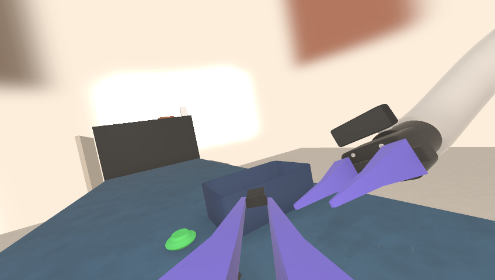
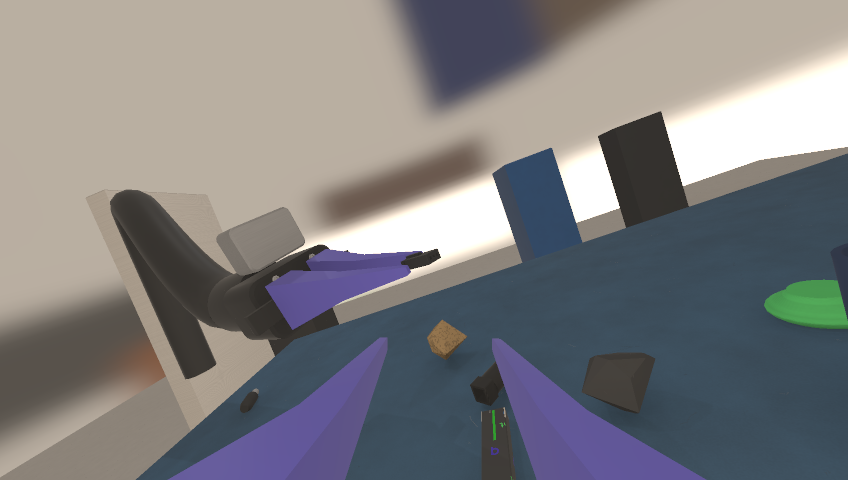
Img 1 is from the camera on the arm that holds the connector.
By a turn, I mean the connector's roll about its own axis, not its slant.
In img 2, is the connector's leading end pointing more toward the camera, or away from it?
toward

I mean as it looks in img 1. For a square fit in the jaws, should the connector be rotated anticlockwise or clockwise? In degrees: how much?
11° clockwise

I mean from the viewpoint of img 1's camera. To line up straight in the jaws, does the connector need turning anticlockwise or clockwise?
clockwise

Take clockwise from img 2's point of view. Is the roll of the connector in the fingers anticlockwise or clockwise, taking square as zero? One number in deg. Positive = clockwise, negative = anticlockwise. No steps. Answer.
11
